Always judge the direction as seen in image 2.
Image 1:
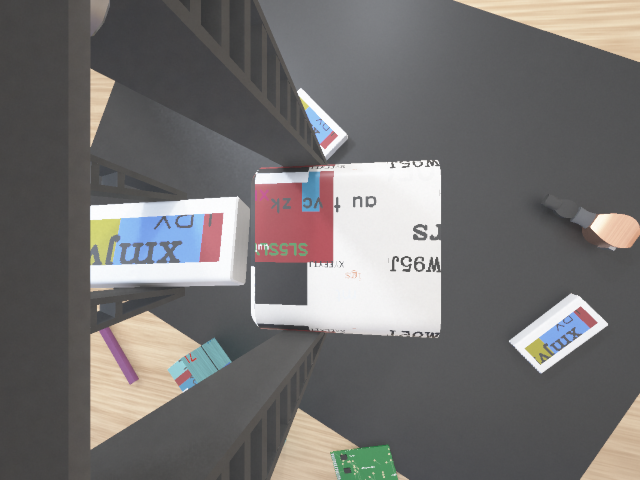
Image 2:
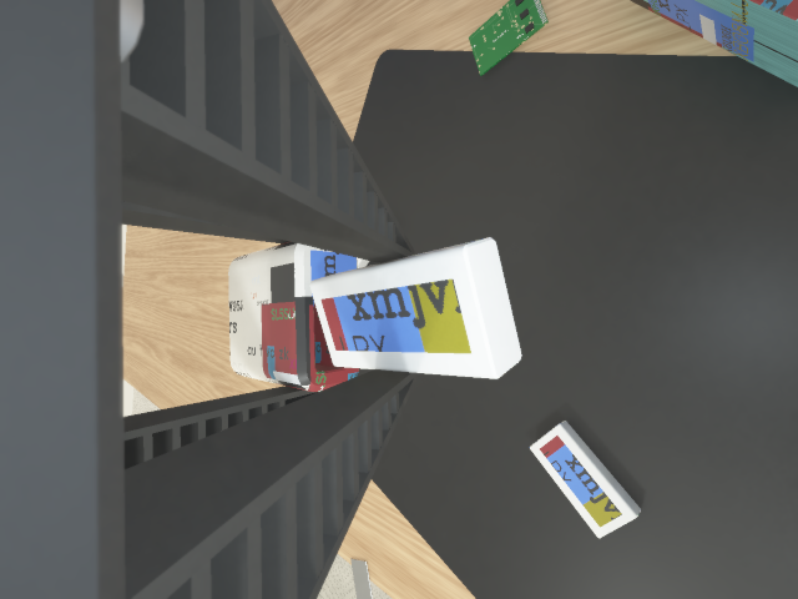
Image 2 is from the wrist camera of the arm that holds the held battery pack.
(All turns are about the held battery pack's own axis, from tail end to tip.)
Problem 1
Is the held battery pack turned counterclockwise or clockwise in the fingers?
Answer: counterclockwise

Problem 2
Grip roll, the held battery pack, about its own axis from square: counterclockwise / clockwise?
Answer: counterclockwise
